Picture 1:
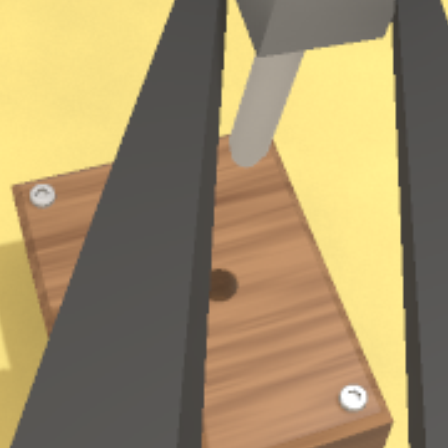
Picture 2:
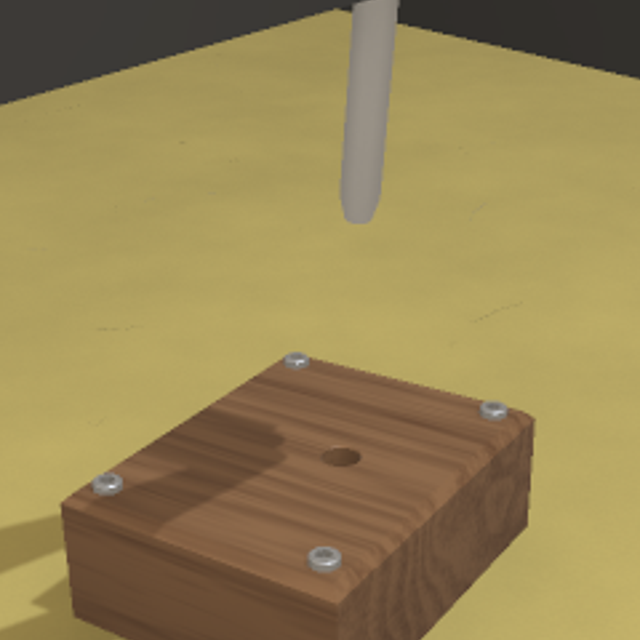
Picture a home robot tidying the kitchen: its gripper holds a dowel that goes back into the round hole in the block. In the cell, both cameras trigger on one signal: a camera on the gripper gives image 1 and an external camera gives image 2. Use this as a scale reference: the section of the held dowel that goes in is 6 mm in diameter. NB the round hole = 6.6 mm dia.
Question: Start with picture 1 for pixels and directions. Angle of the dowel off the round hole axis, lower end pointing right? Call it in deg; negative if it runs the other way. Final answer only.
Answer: -9
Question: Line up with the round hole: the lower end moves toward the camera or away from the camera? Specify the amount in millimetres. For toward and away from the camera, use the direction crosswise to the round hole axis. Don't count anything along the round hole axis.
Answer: 0 mm
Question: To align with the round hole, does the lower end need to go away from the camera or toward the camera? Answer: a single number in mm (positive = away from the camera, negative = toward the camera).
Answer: 0
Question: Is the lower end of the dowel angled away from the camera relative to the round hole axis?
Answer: Yes
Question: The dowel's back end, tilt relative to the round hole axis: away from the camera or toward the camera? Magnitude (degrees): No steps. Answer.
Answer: Toward, 2 degrees
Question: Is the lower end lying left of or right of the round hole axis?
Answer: Right
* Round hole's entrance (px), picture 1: (218, 284)
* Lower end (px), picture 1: (245, 155)
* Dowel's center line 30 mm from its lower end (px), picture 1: (286, 34)
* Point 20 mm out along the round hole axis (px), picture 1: (218, 229)
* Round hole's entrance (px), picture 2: (340, 456)
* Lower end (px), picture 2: (358, 218)
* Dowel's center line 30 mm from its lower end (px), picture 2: (374, 16)
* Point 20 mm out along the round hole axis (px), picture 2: (340, 344)
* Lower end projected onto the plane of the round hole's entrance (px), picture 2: (357, 465)
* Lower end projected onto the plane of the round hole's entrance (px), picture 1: (241, 284)
